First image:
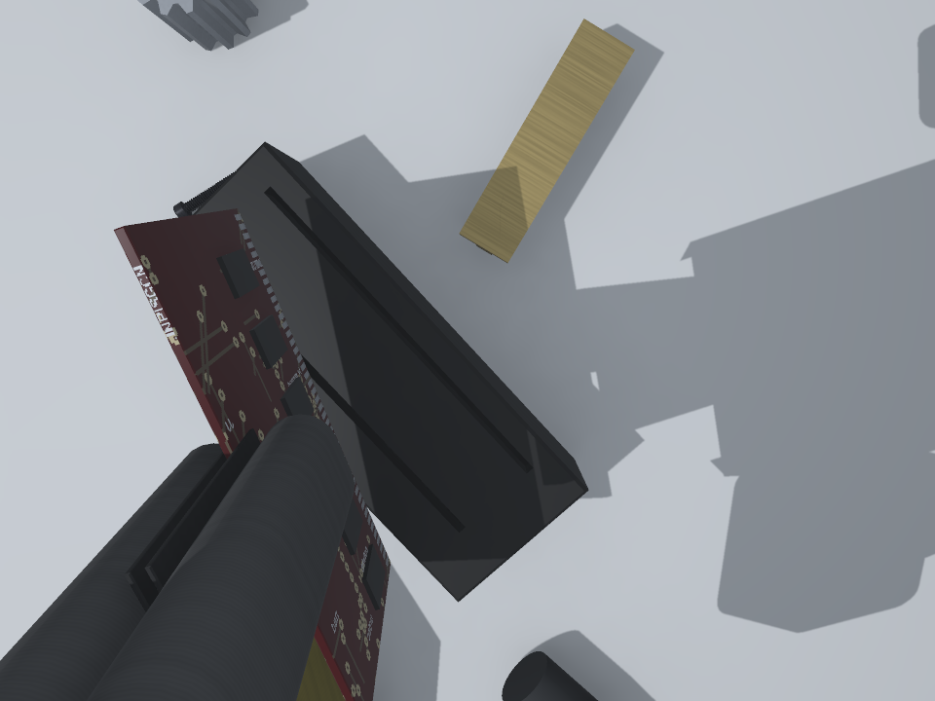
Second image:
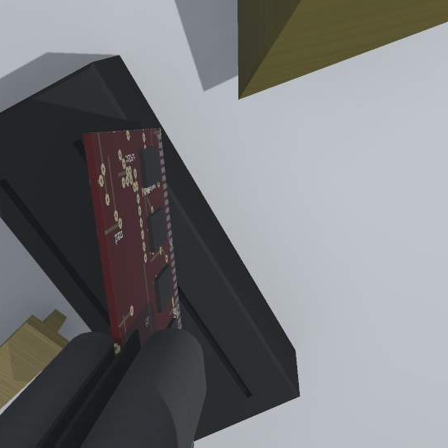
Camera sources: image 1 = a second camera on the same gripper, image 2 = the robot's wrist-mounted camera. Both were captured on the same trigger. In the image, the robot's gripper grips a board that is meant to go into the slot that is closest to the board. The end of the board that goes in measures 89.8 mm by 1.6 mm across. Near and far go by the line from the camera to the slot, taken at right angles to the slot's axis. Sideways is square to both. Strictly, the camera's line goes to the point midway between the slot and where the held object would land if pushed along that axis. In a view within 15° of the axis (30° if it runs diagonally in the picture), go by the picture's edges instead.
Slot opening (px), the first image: (334, 395)
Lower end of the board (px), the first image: (317, 401)
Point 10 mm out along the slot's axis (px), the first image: (322, 403)
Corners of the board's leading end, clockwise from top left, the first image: (235, 221), (242, 218), (387, 554), (381, 556)
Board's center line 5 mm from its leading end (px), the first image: (313, 409)
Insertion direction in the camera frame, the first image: [0.04, -0.12, 0.99]
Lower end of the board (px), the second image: (175, 300)
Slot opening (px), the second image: (173, 285)
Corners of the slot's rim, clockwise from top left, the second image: (76, 148), (83, 144), (250, 391), (244, 394)
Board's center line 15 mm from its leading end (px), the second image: (163, 321)
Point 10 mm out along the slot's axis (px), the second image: (168, 302)
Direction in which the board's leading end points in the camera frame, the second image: [-0.04, -0.27, 0.96]
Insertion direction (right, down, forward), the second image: [-0.07, -0.43, 0.90]
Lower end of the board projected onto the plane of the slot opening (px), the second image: (180, 286)
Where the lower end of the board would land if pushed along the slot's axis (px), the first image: (326, 394)
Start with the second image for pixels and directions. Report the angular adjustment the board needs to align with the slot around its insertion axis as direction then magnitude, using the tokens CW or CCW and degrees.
CCW 24.1
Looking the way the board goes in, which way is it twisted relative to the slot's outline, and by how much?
Clockwise, 24.1°
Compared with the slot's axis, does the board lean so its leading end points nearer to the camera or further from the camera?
Further
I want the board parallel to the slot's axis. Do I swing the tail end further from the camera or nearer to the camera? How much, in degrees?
8.6° further
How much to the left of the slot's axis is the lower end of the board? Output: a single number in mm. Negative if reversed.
-1.8
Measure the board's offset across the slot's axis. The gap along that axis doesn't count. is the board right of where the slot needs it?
yes
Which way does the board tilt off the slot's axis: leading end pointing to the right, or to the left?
Right
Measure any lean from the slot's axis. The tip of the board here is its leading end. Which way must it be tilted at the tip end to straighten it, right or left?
left
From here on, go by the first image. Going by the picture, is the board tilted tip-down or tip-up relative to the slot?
tip-up
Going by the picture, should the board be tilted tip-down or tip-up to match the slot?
tip-down
